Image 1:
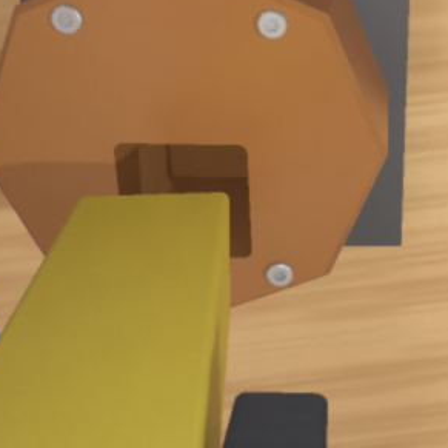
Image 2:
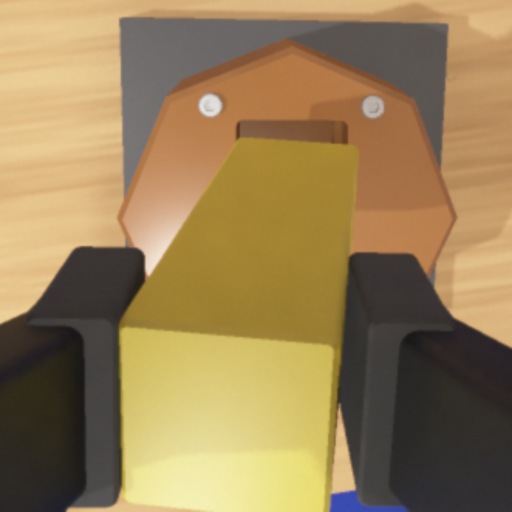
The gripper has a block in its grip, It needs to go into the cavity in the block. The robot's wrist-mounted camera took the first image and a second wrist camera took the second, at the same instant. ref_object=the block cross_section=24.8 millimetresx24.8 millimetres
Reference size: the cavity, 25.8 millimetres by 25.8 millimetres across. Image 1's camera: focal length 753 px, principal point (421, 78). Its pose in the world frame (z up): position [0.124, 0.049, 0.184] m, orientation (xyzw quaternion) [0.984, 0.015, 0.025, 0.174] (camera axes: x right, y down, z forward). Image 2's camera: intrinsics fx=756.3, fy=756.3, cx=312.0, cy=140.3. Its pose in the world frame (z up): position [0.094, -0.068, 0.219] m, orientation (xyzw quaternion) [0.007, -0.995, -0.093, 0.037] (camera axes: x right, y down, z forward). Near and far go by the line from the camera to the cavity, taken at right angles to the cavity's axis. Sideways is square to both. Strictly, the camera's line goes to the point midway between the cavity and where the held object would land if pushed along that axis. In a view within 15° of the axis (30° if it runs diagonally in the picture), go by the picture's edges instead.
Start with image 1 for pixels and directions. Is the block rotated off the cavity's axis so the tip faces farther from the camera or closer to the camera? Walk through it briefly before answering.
If it were straight, the block would be seen about 37° from end-on
It's seen about 28° from end-on
Its back end leans 37 - 28 = 9° closer to the camera, so its tip points farther from the camera
Answer: Farther

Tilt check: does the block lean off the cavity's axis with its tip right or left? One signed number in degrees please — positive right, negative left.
-5

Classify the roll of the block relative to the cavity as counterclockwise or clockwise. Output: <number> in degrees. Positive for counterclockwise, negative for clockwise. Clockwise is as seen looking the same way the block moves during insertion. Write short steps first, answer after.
Across its tip, its midline runs from (85, 262) to (225, 255)
Matched to the cavity, that would run from (85, 263) to (225, 253)
So it's rolled about 2° clockwise
Answer: -2

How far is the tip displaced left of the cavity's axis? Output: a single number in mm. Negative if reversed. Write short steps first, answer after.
Tip at (156, 258), cavity at (184, 202)
Gap along the axis ≈ 20.2 mm
Pushed straight in, it lands at (185, 201)
Its miss has a component of 0.4 px right
Scale that way ≈ 5.09 px/mm
Offset = 0.4 / 5.09 = 0.1 mm
Answer: -0.1
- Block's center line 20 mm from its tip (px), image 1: (139, 321)
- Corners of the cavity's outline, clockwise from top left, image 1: (112, 142), (247, 145), (252, 257), (125, 256)
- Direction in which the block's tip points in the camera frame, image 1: [-0.20, -0.24, 0.95]
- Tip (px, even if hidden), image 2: (295, 197)
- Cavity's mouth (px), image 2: (291, 174)
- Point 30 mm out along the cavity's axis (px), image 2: (298, 210)
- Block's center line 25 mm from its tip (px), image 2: (279, 248)
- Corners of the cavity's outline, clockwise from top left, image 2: (236, 119), (348, 120), (345, 228), (235, 228)
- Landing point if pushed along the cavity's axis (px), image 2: (291, 175)
